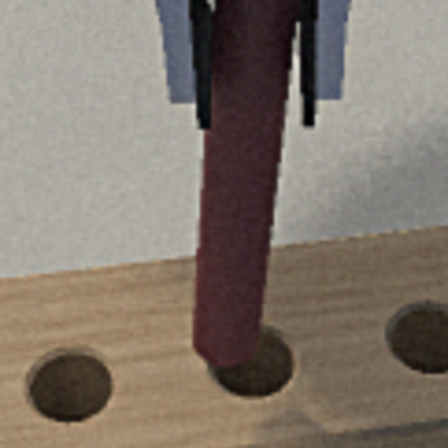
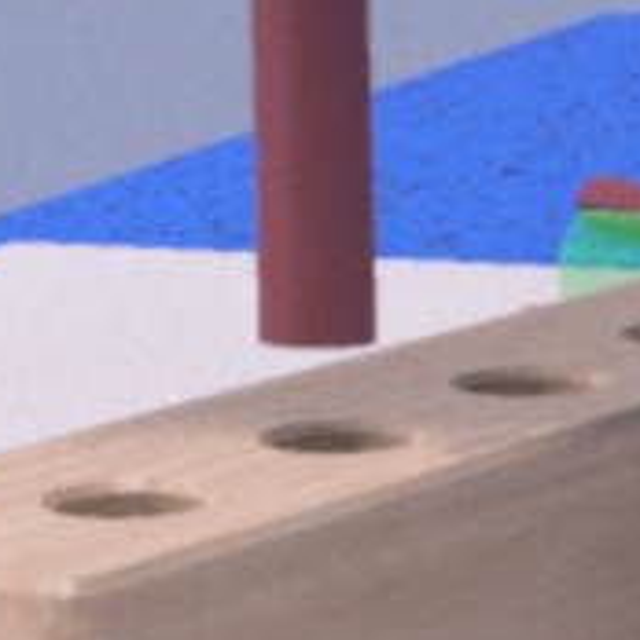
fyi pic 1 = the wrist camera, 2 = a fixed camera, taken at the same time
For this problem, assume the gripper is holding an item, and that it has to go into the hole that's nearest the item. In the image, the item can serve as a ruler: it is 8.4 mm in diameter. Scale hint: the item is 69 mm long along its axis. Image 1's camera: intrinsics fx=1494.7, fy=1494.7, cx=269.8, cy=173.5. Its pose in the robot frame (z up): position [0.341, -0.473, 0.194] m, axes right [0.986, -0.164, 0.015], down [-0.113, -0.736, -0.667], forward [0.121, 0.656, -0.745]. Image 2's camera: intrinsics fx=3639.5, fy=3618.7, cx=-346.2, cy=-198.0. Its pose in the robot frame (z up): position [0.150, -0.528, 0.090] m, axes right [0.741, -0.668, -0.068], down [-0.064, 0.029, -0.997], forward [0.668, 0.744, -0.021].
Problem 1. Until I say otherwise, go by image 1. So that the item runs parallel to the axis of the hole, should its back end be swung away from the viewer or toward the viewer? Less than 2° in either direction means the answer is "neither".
neither
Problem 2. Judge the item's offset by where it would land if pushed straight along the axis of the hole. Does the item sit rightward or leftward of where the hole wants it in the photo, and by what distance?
Leftward, 3.6 mm
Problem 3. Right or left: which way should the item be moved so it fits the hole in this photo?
right
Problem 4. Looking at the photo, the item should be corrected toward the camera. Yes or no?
No
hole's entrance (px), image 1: (253, 360)
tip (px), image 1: (225, 339)
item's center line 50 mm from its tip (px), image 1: (252, 41)
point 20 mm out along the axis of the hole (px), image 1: (254, 263)
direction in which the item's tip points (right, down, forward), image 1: [-0.08, 0.67, 0.74]
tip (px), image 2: (317, 341)
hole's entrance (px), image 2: (340, 436)
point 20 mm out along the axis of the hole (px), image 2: (322, 162)
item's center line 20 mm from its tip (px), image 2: (310, 62)
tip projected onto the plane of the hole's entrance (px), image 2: (324, 448)
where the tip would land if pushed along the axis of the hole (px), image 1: (225, 374)
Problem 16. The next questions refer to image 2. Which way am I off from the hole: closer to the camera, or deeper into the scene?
Closer to the camera.
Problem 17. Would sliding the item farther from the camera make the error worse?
No
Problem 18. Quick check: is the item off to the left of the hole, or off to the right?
It's off to the left.
